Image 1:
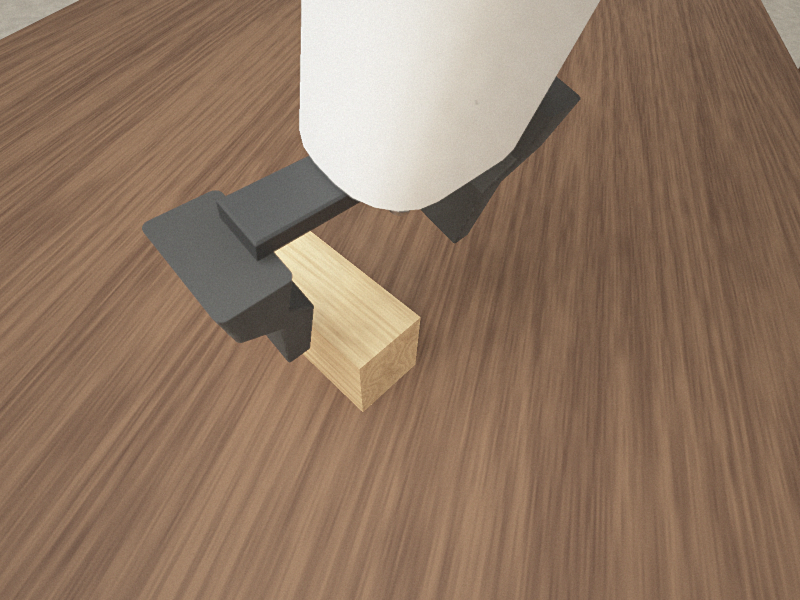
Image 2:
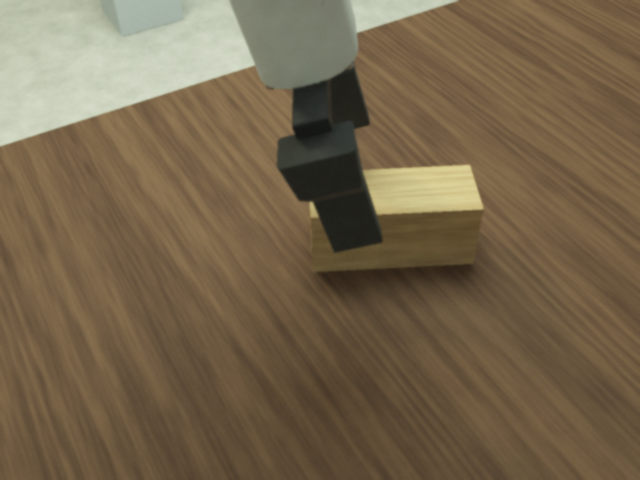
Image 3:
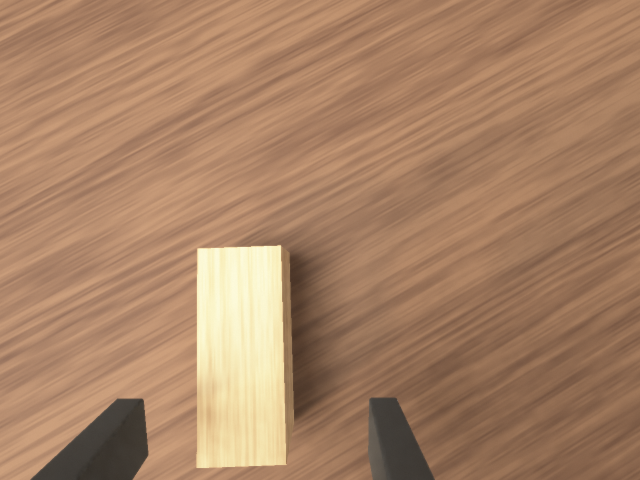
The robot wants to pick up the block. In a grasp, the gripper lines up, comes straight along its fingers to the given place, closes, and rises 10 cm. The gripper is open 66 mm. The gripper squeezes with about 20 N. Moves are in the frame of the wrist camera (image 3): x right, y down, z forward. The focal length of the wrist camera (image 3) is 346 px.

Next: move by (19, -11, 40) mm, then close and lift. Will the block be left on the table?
Yes.
